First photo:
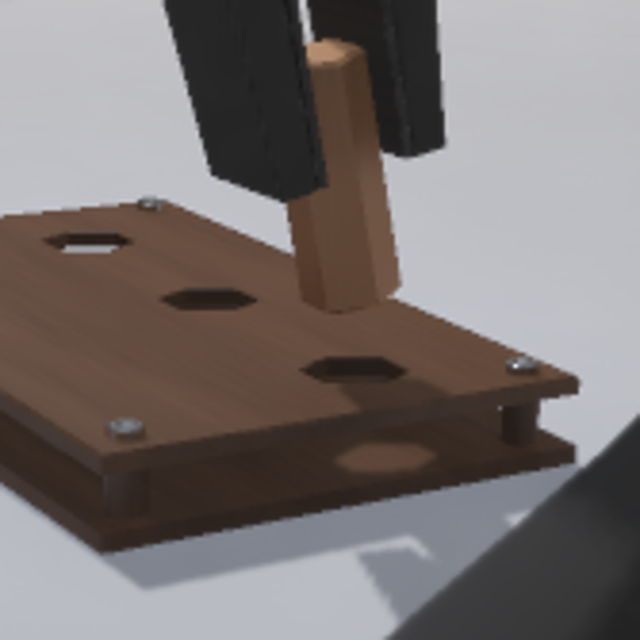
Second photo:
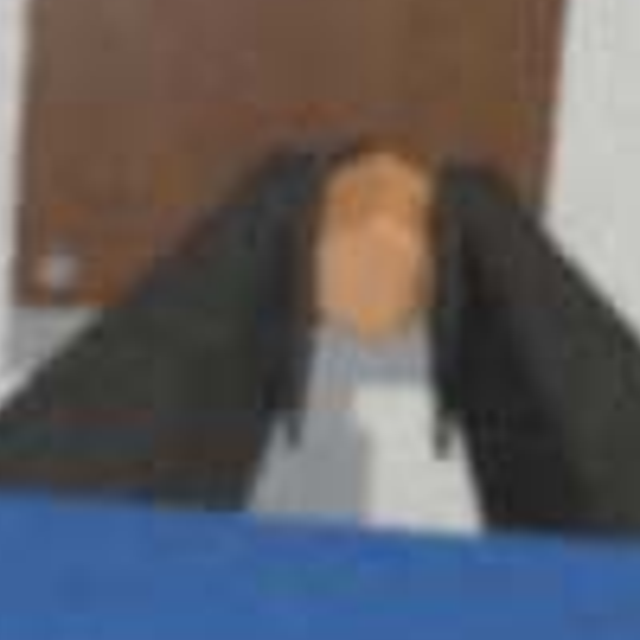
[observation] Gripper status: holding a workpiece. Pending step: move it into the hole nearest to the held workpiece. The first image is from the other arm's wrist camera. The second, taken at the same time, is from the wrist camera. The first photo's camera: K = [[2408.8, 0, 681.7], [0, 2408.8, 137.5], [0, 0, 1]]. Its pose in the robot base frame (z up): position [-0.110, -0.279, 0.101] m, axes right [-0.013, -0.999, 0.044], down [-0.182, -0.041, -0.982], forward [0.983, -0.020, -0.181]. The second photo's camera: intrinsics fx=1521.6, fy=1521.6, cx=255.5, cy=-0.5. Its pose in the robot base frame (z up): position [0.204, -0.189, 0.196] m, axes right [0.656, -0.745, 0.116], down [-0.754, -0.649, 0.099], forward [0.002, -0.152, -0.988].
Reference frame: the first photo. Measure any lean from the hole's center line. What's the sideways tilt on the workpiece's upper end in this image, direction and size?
Left, 10°
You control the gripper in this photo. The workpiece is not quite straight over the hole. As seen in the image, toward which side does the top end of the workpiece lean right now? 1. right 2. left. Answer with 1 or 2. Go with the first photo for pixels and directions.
2
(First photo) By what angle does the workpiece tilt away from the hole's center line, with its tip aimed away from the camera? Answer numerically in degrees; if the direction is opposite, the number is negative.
7
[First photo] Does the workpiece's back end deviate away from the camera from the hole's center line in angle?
No
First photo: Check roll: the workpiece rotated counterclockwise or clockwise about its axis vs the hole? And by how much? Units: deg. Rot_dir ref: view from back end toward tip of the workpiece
Counterclockwise, 2°
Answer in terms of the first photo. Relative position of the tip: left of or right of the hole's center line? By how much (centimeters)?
Left, 0.05 cm
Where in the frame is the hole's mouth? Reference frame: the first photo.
[355, 369]
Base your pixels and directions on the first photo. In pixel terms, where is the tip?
[352, 297]
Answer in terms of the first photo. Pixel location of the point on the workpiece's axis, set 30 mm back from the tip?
[316, 79]
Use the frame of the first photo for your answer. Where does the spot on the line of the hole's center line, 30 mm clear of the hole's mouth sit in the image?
[359, 145]
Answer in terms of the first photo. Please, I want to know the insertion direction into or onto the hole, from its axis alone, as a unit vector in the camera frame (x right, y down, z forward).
[-0.04, 0.98, 0.18]
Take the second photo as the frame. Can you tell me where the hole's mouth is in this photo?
[363, 193]
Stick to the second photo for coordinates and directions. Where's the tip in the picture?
[378, 202]
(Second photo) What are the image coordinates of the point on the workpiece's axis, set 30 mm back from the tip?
[375, 272]
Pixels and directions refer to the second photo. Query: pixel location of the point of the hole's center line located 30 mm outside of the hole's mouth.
[415, 257]
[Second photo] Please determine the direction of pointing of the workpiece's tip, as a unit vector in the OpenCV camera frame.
[0.09, -0.10, 0.99]
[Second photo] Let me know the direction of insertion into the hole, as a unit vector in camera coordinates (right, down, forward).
[-0.12, -0.10, 0.99]
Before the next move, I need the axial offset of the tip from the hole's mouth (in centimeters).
0.95 cm
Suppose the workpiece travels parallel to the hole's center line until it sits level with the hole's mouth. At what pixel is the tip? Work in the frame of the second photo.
[364, 185]
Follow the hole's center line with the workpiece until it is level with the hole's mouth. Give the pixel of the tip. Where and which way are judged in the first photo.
[351, 367]
